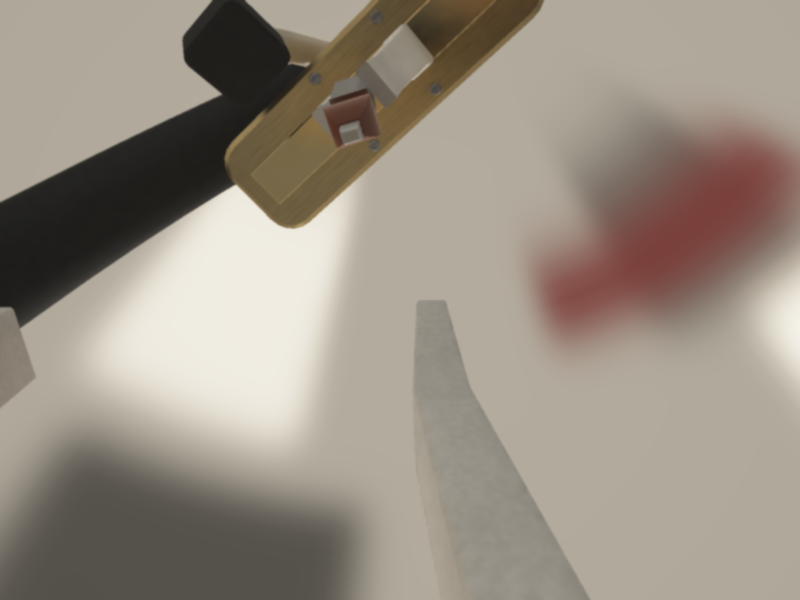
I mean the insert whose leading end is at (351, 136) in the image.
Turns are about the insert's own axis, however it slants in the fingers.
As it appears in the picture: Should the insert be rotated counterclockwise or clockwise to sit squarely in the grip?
Counterclockwise
